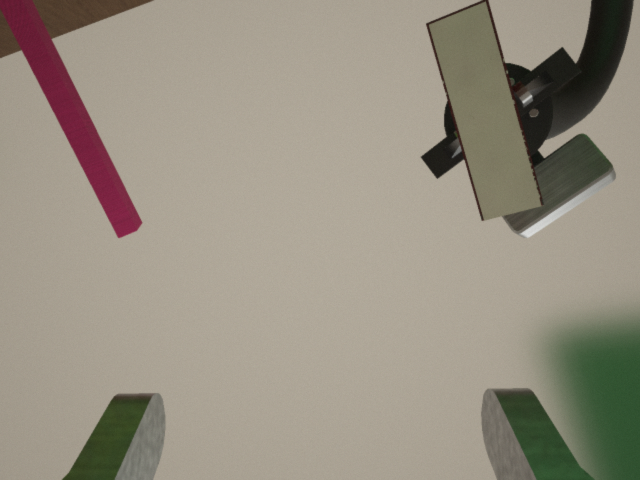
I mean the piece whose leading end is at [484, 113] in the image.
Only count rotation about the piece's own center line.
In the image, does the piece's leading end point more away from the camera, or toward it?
toward
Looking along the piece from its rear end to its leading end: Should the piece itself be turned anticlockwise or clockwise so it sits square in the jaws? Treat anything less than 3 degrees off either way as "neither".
clockwise
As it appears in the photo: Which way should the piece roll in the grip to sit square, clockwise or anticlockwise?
anticlockwise
